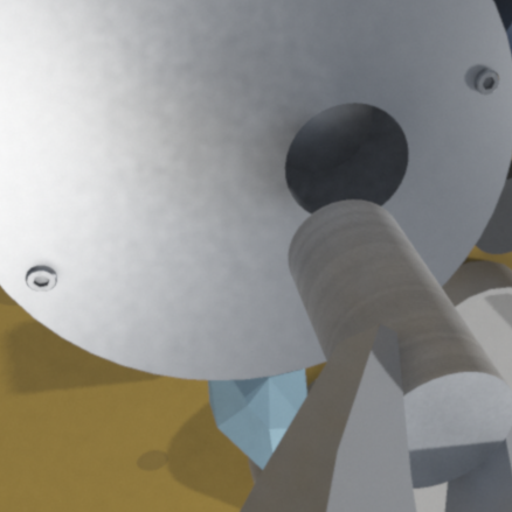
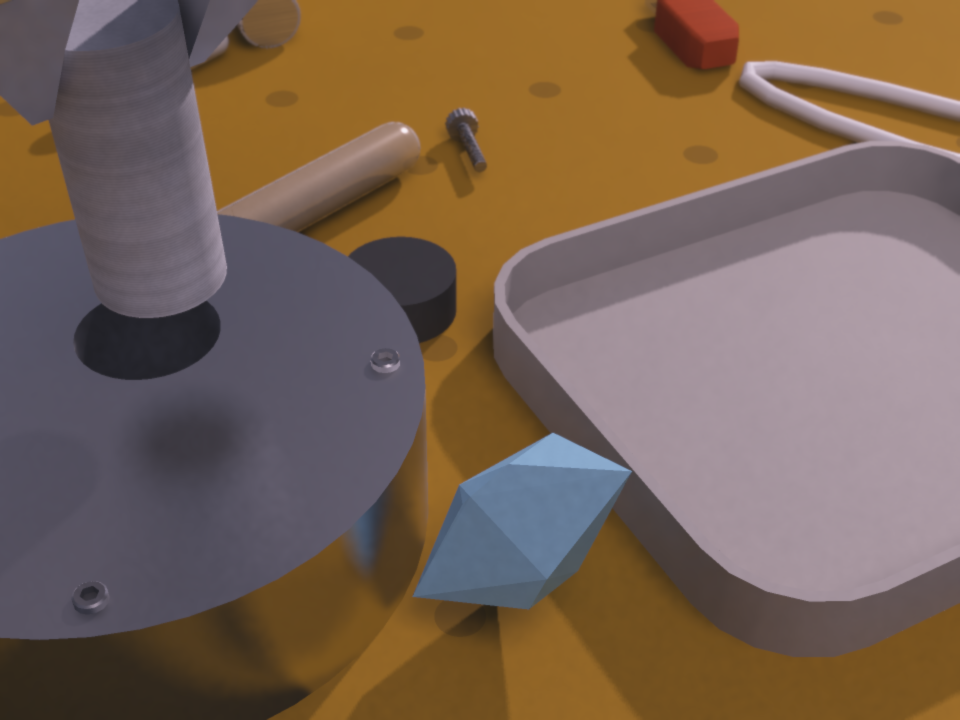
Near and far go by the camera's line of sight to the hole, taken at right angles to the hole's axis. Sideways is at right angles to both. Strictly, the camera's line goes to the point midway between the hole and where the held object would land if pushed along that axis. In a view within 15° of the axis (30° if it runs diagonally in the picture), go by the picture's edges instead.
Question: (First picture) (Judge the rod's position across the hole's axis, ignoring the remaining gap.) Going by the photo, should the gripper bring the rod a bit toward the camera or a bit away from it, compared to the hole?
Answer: A bit toward the camera, 4.7 mm.

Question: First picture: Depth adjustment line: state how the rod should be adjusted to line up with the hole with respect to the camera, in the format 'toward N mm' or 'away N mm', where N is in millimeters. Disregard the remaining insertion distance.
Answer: toward 4.7 mm

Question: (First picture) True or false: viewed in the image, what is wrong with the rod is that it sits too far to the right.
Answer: False

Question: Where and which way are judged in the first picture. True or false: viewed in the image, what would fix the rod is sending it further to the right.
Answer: True

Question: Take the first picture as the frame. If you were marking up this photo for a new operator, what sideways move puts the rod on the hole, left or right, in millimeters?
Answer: Right, 10.9 mm

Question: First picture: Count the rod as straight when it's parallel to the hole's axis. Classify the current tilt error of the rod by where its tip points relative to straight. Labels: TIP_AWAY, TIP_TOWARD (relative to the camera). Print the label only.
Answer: TIP_AWAY
